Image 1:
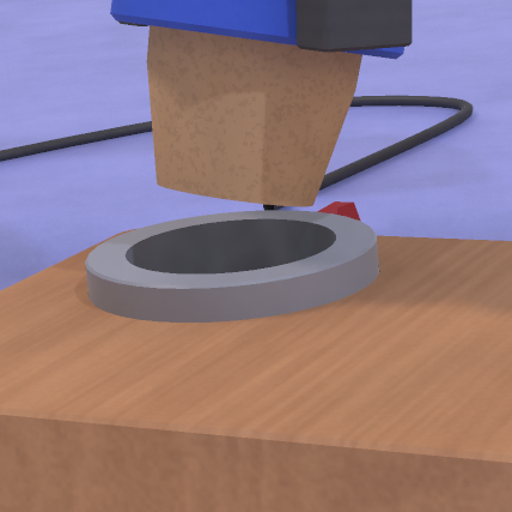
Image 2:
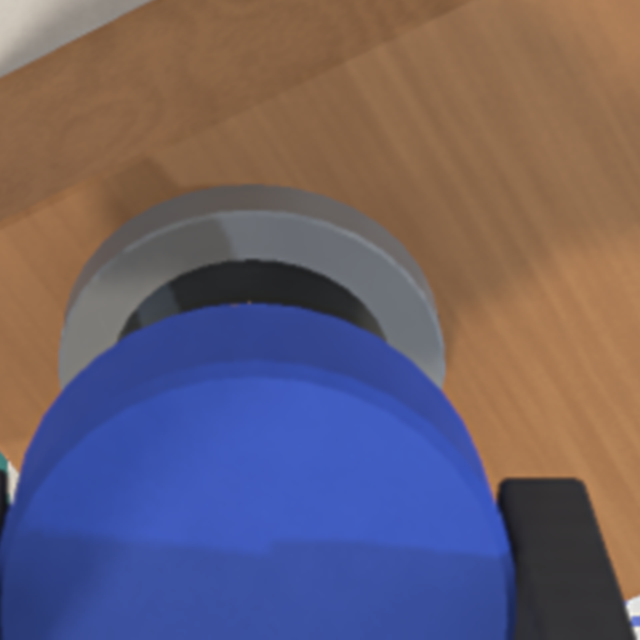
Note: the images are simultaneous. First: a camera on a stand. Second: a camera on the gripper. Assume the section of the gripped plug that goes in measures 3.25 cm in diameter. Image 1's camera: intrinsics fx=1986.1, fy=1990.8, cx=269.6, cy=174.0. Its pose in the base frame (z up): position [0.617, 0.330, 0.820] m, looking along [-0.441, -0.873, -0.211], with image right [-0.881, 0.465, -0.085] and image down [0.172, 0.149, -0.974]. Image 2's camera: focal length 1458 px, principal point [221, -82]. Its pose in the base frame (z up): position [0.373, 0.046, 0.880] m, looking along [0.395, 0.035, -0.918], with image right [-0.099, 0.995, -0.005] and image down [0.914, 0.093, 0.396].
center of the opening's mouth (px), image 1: [230, 245]
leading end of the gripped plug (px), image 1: [235, 194]
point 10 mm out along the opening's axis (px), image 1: [225, 182]
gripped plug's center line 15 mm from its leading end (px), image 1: [248, 97]
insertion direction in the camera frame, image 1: [0.08, 0.97, 0.21]
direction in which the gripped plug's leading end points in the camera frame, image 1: [-0.14, 0.99, 0.07]
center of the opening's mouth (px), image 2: [251, 374]
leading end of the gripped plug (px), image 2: [248, 407]
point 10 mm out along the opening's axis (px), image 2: [252, 436]
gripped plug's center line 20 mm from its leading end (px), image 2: [250, 504]
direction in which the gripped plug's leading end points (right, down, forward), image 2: [0.01, -0.14, 0.99]
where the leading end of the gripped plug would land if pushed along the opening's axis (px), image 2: [247, 361]
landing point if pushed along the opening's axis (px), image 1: [239, 242]
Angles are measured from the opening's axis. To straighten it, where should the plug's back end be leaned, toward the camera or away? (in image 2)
It should be leaned away from the camera.
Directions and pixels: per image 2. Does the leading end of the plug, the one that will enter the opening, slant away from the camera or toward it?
away
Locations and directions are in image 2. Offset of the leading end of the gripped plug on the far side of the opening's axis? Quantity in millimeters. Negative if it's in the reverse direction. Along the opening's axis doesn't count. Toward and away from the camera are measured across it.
-2
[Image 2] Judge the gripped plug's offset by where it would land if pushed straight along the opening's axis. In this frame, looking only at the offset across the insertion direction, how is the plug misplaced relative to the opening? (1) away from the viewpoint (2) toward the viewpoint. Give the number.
2
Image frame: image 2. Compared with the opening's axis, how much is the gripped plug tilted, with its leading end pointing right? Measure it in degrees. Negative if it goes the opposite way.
0
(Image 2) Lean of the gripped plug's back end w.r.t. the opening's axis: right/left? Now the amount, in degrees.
0 deg
